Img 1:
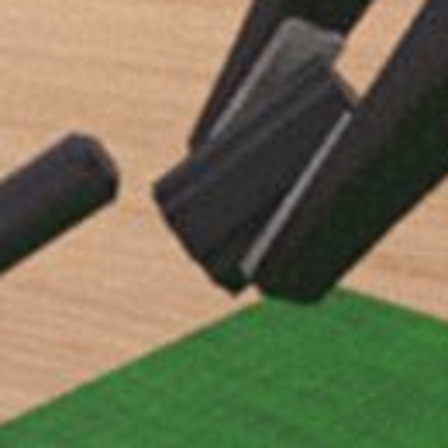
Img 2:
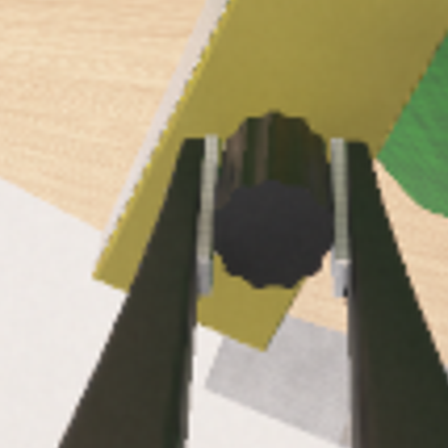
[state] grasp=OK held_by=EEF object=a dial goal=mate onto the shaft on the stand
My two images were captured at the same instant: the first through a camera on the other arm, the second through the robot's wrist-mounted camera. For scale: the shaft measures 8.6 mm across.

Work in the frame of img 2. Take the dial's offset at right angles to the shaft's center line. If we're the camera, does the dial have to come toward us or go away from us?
away from us
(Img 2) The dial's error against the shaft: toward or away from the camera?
Toward
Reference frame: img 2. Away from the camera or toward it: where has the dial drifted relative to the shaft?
Toward it
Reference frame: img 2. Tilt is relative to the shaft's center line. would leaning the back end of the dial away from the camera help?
no
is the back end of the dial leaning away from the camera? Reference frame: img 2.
yes
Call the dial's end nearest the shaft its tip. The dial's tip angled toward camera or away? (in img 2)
toward
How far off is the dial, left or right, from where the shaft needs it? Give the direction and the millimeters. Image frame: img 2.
2.5 mm right
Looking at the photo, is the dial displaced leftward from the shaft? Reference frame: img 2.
No
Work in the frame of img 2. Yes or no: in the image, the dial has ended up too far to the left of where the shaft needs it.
No
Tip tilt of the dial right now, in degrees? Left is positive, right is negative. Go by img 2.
-4°
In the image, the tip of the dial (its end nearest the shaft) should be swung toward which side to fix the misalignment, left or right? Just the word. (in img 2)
left
